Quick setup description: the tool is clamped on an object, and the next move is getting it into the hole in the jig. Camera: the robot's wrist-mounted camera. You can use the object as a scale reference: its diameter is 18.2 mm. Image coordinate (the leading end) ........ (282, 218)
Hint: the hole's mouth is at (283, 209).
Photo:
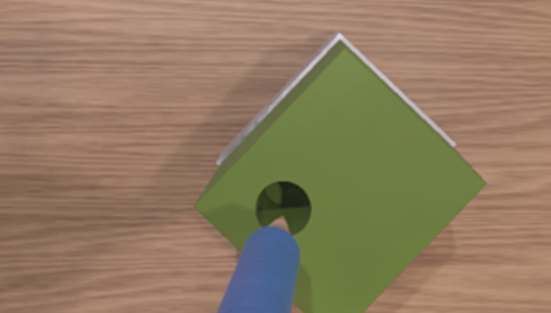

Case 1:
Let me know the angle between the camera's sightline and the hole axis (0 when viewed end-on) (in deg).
19
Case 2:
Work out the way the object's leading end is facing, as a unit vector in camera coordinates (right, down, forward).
[0.05, 0.01, 1.00]
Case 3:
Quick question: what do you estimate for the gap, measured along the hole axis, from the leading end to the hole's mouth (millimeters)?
10.4
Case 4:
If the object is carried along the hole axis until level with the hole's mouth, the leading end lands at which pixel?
(283, 209)
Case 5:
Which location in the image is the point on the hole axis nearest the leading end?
(281, 218)
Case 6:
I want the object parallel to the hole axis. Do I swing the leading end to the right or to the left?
left
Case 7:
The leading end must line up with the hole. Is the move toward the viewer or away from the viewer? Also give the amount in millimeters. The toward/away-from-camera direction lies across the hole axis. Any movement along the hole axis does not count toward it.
0.0 mm
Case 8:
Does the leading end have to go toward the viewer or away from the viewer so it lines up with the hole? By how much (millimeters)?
0.0 mm
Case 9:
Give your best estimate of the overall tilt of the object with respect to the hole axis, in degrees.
2
